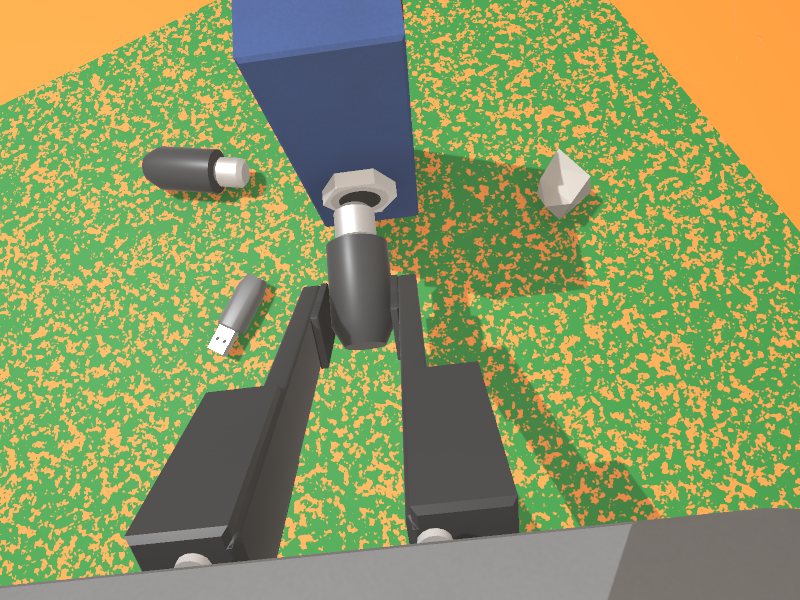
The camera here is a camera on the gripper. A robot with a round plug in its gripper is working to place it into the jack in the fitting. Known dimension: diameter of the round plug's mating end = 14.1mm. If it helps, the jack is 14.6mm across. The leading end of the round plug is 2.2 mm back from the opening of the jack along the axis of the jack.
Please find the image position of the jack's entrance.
[359, 200]
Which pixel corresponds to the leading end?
[353, 207]
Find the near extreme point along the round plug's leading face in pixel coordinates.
[352, 201]
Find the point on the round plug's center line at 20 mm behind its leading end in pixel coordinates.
[358, 262]
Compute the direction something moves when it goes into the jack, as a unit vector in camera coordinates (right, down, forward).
[-0.11, -0.96, 0.25]
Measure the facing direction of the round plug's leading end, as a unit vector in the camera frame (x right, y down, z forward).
[-0.10, -0.96, 0.25]
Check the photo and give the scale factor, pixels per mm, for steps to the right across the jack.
2.9
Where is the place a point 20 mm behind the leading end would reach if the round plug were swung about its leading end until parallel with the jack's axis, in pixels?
[358, 262]
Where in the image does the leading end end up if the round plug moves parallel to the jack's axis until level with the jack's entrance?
[353, 202]
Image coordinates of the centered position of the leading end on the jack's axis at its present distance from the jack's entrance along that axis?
[360, 206]
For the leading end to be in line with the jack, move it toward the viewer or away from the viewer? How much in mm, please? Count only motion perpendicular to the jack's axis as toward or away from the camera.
Toward, 0.6 mm
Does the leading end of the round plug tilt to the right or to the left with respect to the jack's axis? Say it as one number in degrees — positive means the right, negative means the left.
0
